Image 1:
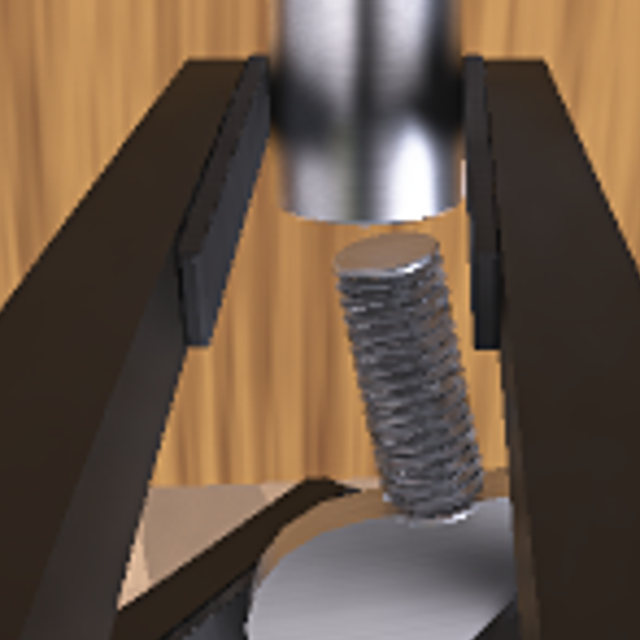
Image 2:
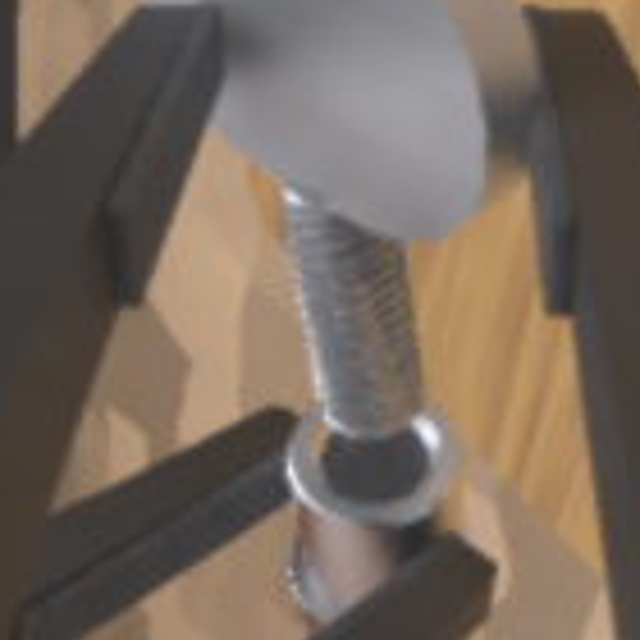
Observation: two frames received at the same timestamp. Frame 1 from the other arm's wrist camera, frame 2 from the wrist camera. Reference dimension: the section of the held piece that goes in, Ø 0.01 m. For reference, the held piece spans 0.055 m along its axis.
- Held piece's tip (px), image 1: (384, 250)
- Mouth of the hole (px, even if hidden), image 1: (368, 200)
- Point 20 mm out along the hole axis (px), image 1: (374, 412)
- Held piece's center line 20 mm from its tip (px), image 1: (425, 446)
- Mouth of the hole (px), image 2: (374, 452)
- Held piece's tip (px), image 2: (373, 403)
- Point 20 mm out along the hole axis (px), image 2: (362, 312)
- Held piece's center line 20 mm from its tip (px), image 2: (345, 230)
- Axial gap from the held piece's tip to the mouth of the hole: 5.0 mm
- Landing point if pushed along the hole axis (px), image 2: (376, 436)
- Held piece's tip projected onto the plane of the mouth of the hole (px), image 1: (383, 195)
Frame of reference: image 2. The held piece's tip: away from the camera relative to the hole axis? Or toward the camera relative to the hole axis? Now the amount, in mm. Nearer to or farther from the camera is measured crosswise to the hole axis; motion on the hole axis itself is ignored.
1.9 mm away
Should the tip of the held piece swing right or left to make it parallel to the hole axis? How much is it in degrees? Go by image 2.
3 deg left
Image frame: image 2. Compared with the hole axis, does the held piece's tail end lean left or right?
Left
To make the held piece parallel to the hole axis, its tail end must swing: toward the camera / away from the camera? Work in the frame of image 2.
Toward
